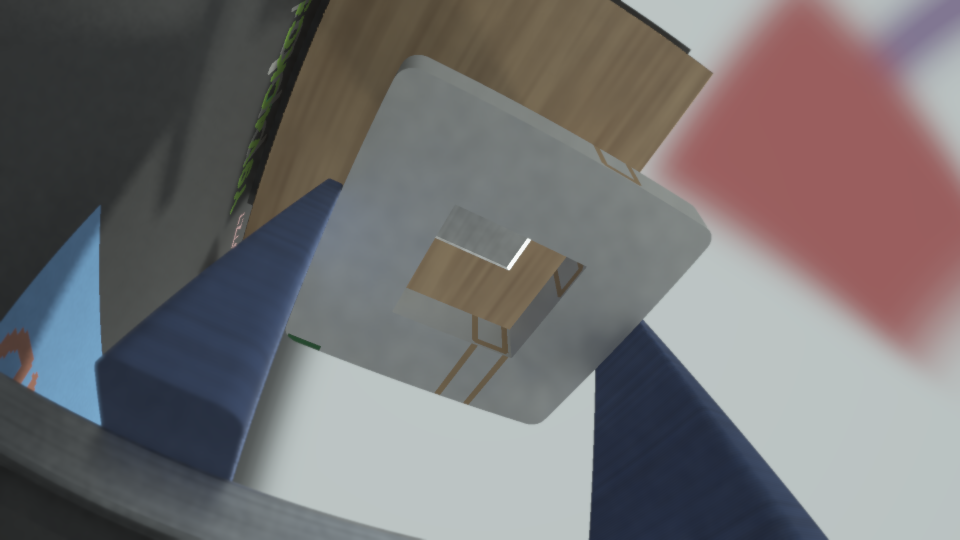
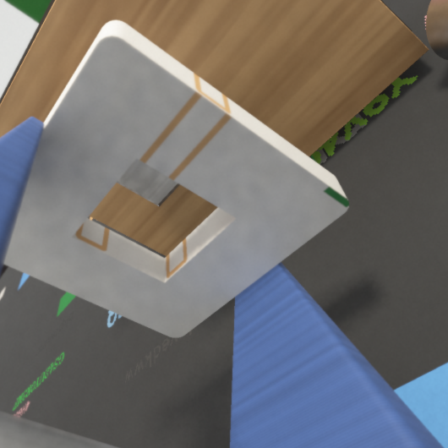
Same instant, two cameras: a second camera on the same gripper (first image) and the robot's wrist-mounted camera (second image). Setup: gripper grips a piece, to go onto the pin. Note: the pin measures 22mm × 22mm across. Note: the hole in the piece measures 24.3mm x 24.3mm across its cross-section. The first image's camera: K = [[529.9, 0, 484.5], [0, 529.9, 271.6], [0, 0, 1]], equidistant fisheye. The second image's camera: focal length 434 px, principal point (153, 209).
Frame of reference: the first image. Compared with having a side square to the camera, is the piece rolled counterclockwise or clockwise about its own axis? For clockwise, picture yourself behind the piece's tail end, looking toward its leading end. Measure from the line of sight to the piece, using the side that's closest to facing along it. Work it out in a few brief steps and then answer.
Across its leading end, its midline runs from (338, 197) to (610, 317)
Square to the camera, that would run from (331, 266) to (639, 258)
So it's rolled about 30° clockwise
=> Clockwise
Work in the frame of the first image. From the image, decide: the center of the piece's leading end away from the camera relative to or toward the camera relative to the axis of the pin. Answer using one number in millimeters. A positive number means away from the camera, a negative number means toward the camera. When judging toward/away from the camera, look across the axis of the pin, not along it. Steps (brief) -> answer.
The first image: leading end at (485, 262), pin at (490, 216)
The second image: leading end at (152, 203), pin at (149, 162)
Let g be the gap along the axis, d the offset away from the first image's camera, and s the offset to the right in the first image
s ≈ -1.1 mm
In the first image it looks 8.2 mm out along the axis: 0.51 g + 0.86 d + 0.01 s = 8.2
In the second image it looks 9.0 mm out along the axis: 0.55 g - 0.84 d - 0.03 s = 9.0
Solving: g = 16.2 mm, d = -0.1 mm
=> -0.1
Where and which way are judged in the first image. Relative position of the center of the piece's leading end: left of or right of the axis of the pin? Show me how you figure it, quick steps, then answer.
Leading end at (485, 262), pin at (490, 216)
Gap along the axis ≈ 16.3 mm
Pushed straight on, it lands at (484, 216)
Its miss has a component of 5.5 px left
Scale that way ≈ 4.89 px/mm
Offset = 5.5 / 4.89 = 1.1 mm
=> Left
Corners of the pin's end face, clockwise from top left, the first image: (471, 158), (554, 200), (506, 267), (428, 232)
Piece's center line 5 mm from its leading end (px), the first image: (486, 279)
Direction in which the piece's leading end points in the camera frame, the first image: [-0.01, -0.60, 0.80]
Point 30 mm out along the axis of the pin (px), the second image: (145, 247)
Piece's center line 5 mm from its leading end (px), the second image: (152, 218)
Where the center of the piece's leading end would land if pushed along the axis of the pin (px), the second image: (154, 163)
